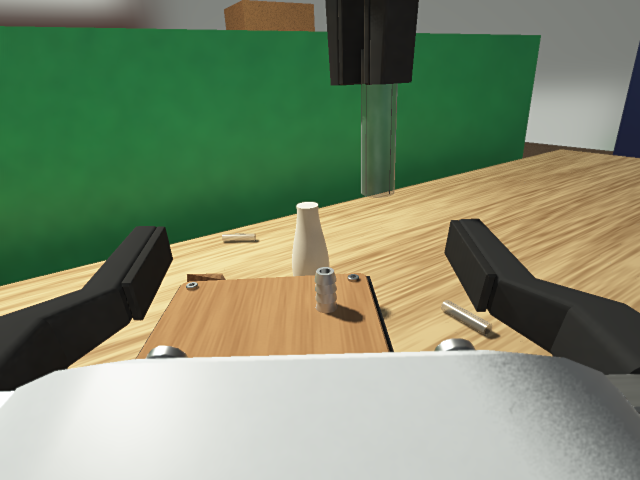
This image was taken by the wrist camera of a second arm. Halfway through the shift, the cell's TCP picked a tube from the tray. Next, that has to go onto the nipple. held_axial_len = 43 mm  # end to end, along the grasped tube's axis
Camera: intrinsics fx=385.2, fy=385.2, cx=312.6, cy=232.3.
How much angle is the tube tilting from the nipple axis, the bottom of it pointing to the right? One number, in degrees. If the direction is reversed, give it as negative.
0

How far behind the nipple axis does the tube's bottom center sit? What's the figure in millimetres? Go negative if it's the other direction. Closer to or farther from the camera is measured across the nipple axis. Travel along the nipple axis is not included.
11.9
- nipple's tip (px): (325, 271)
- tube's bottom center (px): (377, 193)
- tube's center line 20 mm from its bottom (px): (378, 130)
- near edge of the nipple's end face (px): (324, 275)
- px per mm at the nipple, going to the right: 3.1
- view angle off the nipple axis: 62°
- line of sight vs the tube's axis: 74°
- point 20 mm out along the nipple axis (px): (322, 212)
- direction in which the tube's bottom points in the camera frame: [0.05, 0.93, 0.37]

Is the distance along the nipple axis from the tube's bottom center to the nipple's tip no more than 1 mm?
no
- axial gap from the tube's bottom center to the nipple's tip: 22.3 mm
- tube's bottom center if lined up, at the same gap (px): (322, 205)
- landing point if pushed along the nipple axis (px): (376, 255)
